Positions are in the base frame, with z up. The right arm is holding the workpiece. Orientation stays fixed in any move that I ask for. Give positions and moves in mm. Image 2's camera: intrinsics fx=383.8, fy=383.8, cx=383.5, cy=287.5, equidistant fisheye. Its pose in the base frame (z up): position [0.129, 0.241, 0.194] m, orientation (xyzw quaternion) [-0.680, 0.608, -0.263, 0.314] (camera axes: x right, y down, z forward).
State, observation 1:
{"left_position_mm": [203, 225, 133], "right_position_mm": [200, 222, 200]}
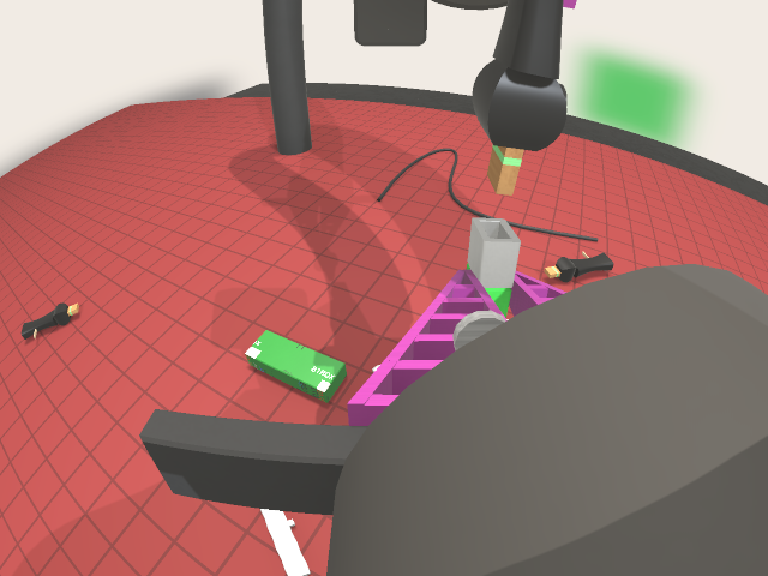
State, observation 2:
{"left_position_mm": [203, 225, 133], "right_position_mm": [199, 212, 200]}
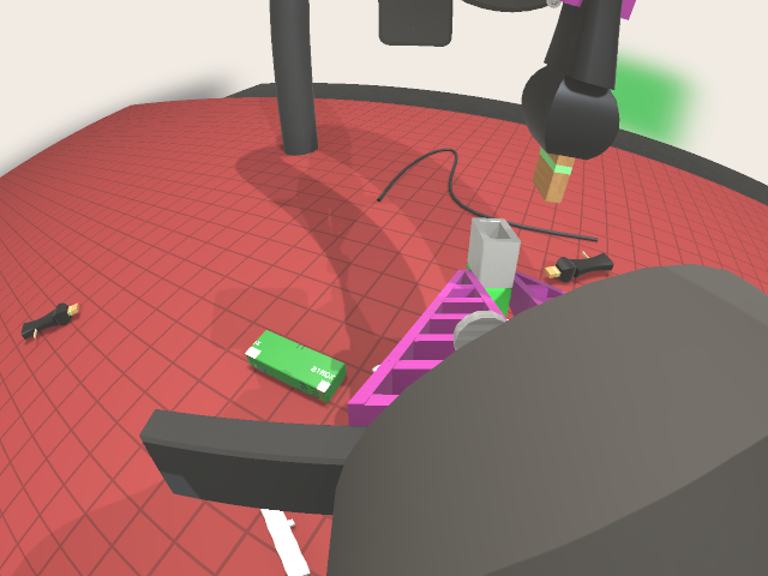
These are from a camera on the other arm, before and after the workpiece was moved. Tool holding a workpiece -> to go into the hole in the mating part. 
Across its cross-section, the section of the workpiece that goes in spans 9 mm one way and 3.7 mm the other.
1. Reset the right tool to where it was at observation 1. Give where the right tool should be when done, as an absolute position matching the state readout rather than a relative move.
[200, 222, 200]
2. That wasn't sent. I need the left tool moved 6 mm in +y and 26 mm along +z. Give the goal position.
[203, 231, 159]
